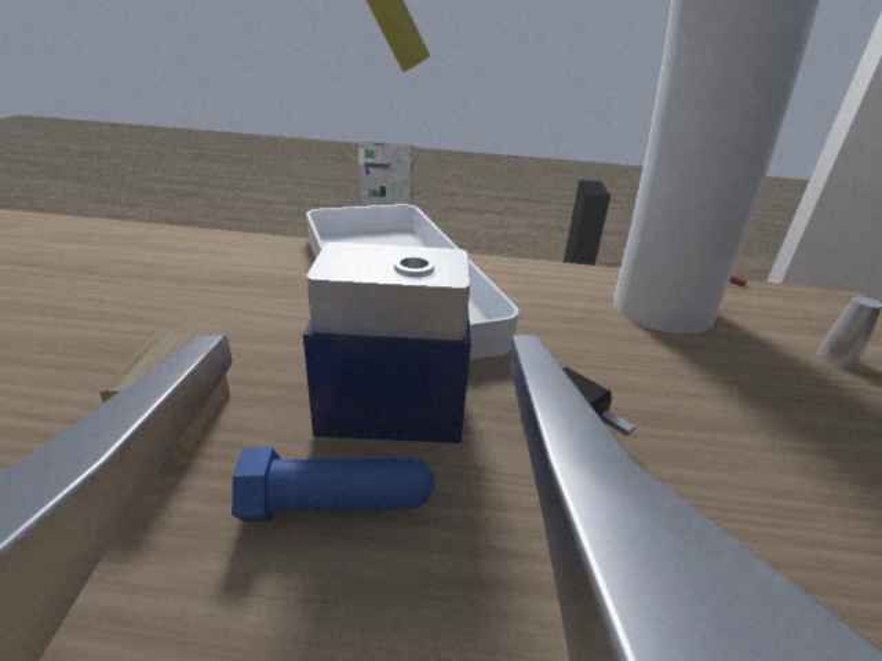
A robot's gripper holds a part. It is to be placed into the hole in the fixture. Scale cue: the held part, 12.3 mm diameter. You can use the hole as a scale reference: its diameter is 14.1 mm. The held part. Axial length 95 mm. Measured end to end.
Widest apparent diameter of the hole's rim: 30 px
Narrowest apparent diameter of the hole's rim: 12 px

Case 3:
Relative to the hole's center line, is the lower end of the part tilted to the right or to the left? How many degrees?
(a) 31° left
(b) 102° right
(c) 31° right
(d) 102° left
c

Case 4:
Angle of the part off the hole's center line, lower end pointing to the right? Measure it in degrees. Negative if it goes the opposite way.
31
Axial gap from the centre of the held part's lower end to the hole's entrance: 83 mm
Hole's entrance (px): [414, 262]
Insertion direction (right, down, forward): [-0.06, 0.86, 0.51]
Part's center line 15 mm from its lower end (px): [396, 23]
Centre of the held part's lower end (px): [416, 63]
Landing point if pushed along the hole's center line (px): [411, 262]

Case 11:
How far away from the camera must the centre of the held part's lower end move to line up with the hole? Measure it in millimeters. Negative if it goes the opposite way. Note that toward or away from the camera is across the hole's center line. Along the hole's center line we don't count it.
0
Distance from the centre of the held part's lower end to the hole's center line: 1 mm
